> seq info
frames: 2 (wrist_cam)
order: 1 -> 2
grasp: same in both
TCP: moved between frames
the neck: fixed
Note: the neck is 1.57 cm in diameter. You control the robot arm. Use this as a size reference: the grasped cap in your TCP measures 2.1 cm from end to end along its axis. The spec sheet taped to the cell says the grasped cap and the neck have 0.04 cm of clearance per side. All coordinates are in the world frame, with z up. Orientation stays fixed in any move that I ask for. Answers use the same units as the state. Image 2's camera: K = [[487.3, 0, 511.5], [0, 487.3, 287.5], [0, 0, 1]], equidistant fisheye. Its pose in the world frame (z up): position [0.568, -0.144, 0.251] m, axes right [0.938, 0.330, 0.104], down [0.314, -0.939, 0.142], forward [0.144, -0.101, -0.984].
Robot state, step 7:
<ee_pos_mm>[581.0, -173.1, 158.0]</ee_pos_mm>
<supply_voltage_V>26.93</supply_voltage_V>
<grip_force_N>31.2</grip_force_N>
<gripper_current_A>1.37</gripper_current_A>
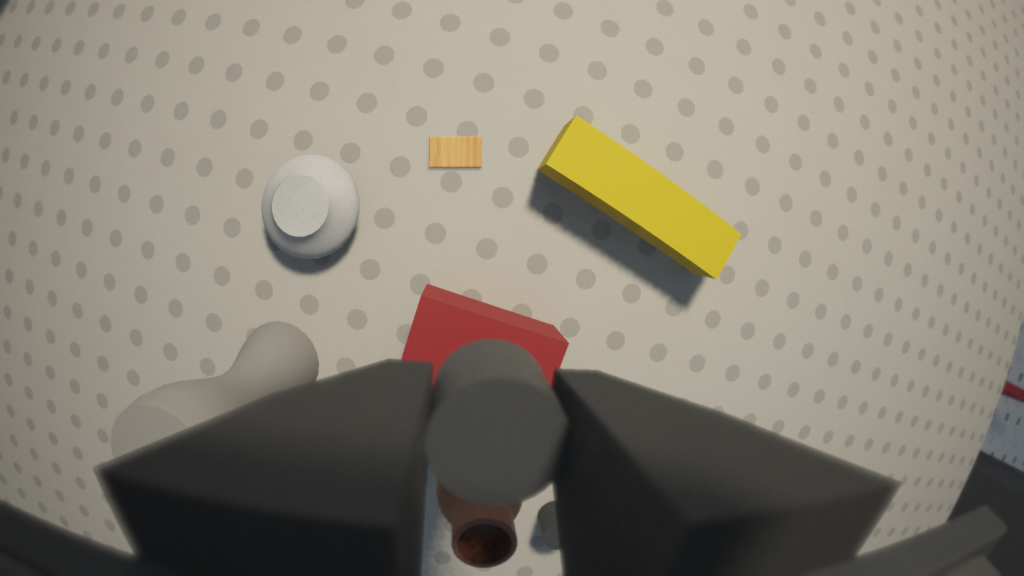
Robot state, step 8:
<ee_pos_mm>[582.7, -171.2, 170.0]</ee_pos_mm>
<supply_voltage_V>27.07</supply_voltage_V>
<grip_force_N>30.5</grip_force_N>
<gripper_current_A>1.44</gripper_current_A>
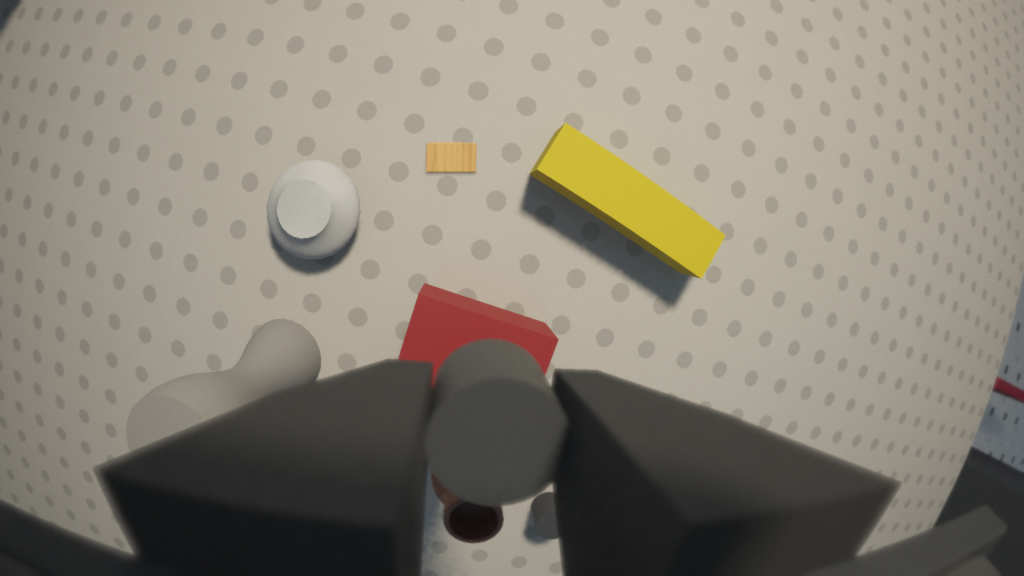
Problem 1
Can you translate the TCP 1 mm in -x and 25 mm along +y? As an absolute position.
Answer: [581.7, -146.2, 170.0]
